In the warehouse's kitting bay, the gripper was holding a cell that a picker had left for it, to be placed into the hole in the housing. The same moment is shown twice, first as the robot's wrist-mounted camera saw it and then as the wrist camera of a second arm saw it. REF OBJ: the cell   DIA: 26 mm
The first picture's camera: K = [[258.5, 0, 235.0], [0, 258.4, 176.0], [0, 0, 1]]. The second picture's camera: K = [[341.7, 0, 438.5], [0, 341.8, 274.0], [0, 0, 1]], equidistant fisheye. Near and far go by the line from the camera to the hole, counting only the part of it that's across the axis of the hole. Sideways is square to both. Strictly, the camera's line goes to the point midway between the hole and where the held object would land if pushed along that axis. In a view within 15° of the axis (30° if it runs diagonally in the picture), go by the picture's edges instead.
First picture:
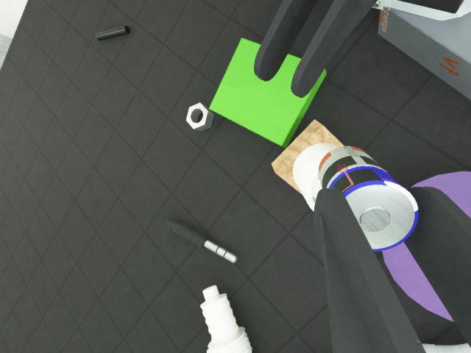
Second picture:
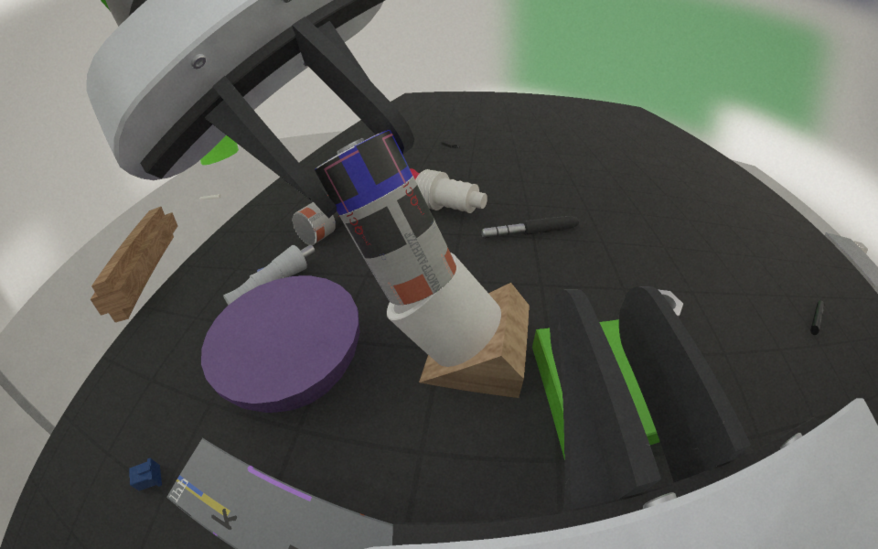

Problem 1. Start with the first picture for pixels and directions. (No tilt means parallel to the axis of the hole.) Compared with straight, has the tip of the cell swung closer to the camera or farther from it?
farther
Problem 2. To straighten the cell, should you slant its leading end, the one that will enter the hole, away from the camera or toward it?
toward
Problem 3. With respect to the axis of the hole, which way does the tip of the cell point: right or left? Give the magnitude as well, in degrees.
5.8 degrees right
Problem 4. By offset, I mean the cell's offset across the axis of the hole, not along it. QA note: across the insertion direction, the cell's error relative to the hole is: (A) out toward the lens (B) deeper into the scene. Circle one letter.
A
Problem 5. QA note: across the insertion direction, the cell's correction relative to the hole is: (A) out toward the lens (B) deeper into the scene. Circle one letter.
B
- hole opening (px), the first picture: (338, 190)
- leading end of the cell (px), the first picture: (344, 171)
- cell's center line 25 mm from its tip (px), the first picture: (356, 189)
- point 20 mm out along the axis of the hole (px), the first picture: (355, 210)
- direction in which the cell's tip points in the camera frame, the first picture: [0.20, -0.33, 0.92]
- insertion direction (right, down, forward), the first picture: [-0.05, -0.43, 0.90]
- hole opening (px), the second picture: (419, 284)
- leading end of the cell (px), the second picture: (422, 282)
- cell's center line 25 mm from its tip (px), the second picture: (388, 218)
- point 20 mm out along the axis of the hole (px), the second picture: (383, 247)
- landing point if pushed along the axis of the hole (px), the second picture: (430, 291)
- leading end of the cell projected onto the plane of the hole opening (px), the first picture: (341, 167)
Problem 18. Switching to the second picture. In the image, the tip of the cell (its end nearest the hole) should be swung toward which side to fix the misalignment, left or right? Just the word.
right
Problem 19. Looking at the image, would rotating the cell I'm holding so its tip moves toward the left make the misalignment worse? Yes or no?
Yes
